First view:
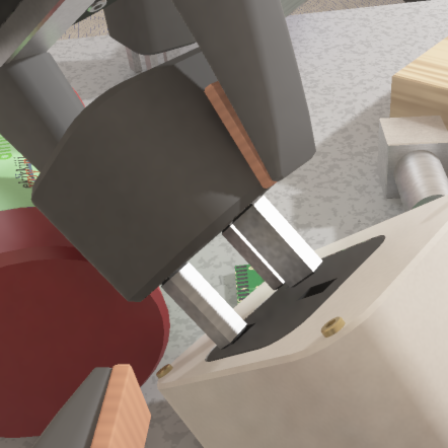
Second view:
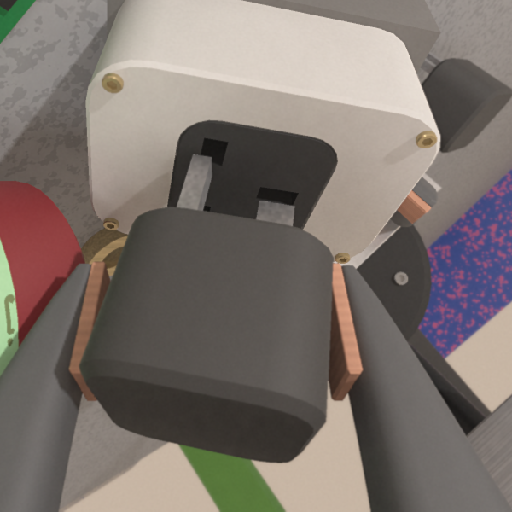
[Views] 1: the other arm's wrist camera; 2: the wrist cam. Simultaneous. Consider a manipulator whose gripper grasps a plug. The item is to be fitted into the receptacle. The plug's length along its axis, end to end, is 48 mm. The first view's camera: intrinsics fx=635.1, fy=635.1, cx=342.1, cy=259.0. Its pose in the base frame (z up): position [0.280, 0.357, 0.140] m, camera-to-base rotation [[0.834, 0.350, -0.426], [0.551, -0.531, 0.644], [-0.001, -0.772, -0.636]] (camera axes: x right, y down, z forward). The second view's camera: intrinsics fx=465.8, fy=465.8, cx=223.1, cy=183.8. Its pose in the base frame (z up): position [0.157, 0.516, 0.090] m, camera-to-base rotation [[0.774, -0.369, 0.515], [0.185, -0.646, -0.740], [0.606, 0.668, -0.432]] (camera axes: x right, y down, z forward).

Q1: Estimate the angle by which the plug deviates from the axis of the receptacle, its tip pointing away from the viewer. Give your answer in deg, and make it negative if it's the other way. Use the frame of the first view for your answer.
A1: -4
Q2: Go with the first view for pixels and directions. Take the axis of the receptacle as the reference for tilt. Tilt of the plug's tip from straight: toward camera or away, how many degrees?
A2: Toward, 4°
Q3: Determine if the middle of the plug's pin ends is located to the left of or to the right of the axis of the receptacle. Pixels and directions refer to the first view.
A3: Left
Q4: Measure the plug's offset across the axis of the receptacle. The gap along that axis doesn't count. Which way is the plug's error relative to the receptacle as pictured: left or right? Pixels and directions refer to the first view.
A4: Left
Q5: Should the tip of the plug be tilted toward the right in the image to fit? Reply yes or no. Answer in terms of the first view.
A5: no
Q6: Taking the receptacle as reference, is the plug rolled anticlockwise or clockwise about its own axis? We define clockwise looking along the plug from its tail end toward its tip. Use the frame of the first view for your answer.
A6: Anticlockwise
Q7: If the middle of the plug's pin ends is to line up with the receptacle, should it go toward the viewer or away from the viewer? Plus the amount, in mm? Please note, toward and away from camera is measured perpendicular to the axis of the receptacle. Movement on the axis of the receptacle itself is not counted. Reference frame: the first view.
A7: Away, 1 mm
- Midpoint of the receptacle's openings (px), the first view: [295, 296]
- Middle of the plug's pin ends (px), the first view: [286, 290]
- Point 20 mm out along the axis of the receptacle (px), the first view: [241, 219]
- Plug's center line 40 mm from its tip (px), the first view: [154, 146]
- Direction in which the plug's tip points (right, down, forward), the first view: [0.66, 0.74, 0.15]
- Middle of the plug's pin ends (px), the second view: [244, 201]
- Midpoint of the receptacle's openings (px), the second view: [245, 191]
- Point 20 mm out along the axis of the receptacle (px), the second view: [243, 266]
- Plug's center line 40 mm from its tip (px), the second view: [208, 378]
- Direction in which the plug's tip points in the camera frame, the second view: [0.18, -0.76, 0.62]
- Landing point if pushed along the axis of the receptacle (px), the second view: [244, 194]
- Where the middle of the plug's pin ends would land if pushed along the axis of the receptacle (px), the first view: [292, 299]
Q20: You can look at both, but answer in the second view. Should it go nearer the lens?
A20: Yes
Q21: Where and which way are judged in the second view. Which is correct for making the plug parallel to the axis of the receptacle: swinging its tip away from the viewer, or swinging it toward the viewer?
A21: Away
